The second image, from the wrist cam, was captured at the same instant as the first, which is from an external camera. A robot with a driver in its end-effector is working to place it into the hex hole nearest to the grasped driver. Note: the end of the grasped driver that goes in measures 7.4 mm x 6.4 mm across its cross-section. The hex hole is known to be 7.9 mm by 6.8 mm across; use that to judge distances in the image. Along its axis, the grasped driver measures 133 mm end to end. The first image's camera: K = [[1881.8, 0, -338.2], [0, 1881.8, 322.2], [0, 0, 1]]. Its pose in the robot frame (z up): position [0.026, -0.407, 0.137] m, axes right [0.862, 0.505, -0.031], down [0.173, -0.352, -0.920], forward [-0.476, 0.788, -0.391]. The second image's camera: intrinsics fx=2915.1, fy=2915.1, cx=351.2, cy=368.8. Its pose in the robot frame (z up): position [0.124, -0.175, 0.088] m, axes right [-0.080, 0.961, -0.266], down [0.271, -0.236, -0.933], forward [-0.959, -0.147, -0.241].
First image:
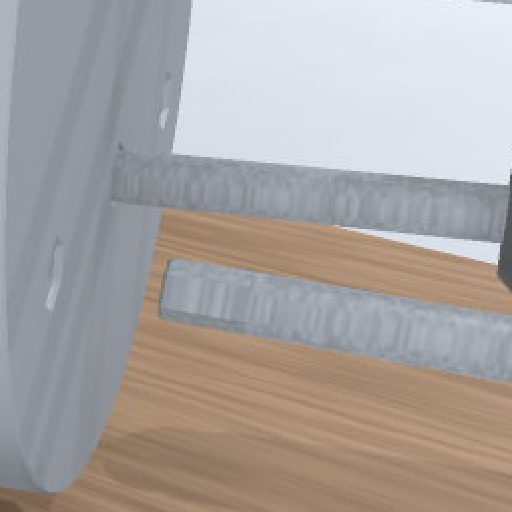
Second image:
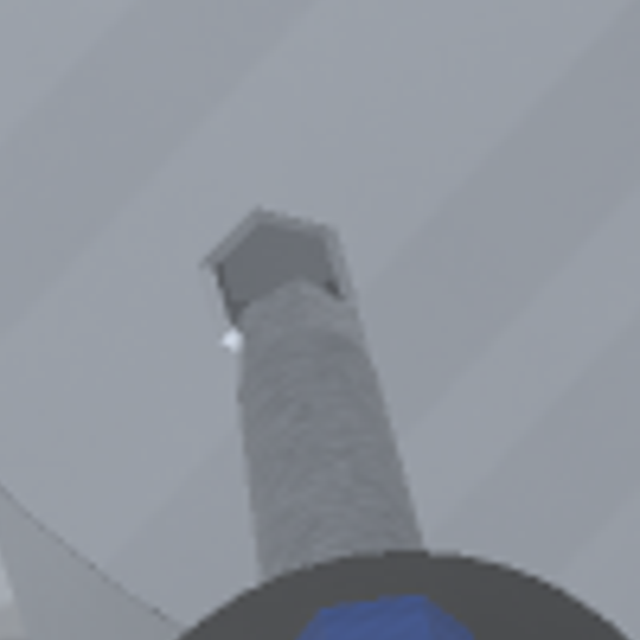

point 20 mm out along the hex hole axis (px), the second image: (282, 367)
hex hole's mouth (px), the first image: (54, 274)
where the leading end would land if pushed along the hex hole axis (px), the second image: (294, 289)

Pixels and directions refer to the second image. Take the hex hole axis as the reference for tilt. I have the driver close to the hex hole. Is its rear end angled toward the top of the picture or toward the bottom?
Bottom

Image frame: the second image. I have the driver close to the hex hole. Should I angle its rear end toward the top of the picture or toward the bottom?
Top
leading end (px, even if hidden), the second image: (298, 339)

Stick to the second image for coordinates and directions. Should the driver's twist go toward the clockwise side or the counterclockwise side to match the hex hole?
counterclockwise
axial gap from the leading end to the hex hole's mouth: 12.7 mm
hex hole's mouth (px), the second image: (277, 286)
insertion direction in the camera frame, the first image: [-0.92, -0.13, 0.38]

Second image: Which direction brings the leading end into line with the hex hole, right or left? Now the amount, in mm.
left, 1.0 mm

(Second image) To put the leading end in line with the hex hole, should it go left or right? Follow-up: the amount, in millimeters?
left, 1.0 mm
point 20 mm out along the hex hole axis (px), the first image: (226, 294)
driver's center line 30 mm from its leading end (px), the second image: (336, 531)
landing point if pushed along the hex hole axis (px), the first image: (55, 275)
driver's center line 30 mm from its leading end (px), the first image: (433, 335)
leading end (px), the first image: (163, 288)
